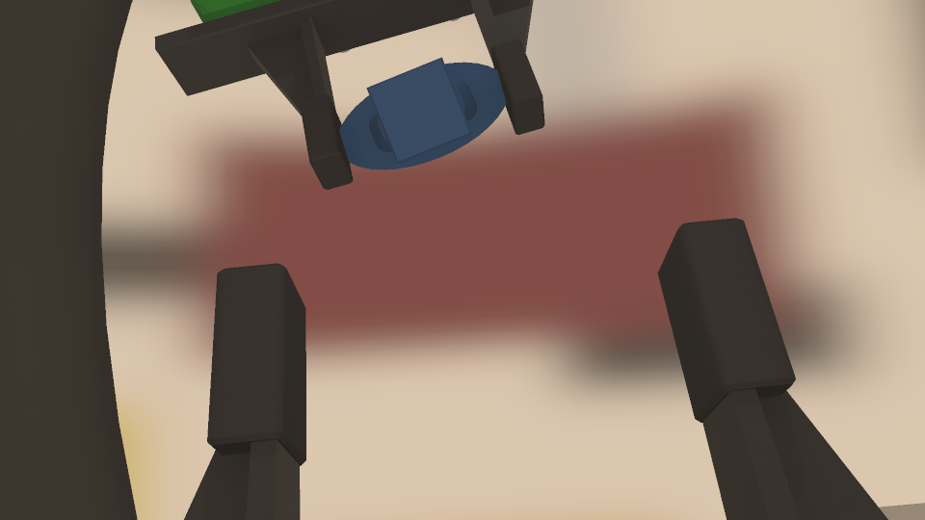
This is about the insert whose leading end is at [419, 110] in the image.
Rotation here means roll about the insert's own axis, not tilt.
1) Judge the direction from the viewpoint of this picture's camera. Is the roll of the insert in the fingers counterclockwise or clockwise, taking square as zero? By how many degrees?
Counterclockwise, 6°

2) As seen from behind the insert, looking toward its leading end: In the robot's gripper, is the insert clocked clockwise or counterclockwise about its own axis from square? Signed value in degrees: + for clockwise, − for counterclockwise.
+6

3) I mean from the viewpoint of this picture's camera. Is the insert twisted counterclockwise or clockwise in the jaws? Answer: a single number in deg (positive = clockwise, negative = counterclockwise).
-6

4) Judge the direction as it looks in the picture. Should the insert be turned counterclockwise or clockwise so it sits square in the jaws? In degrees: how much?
Clockwise, 6°
